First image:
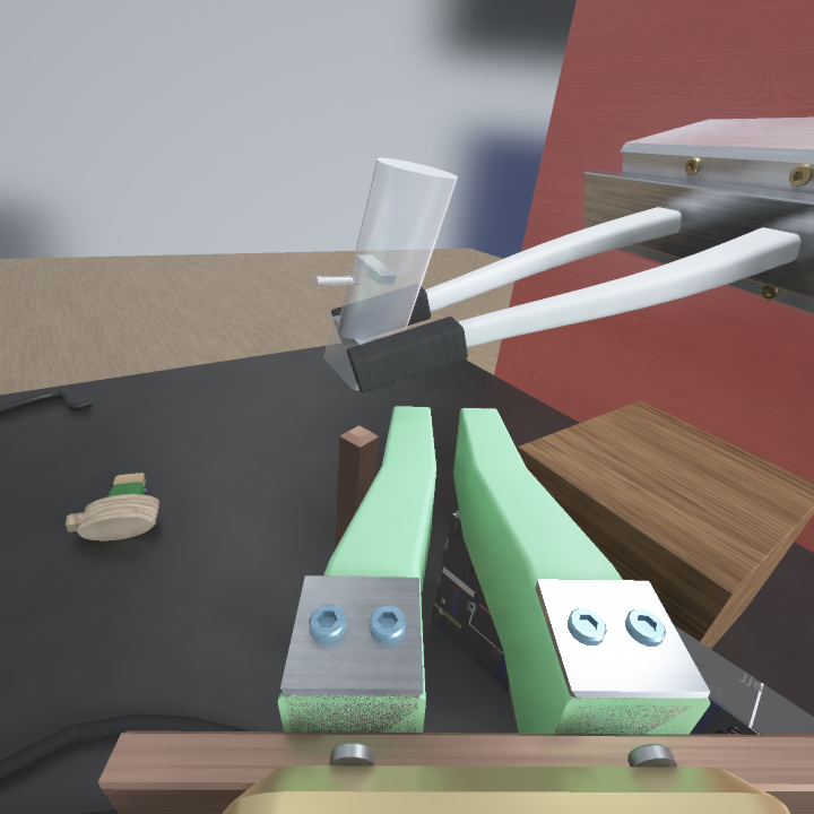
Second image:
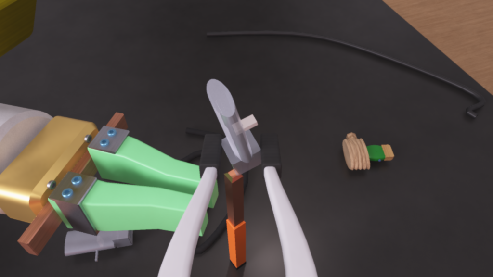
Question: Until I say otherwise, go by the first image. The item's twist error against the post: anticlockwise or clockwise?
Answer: The twist error is clockwise.

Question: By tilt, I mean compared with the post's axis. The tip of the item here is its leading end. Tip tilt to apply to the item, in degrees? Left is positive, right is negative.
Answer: -10°

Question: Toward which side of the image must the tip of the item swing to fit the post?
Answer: Right

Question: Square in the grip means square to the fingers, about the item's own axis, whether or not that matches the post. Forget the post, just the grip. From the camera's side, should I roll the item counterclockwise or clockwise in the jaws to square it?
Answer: clockwise

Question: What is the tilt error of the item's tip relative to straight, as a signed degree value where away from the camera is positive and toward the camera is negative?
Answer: +9°

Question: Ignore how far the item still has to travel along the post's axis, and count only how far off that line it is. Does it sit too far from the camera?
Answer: Yes.

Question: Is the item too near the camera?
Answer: No
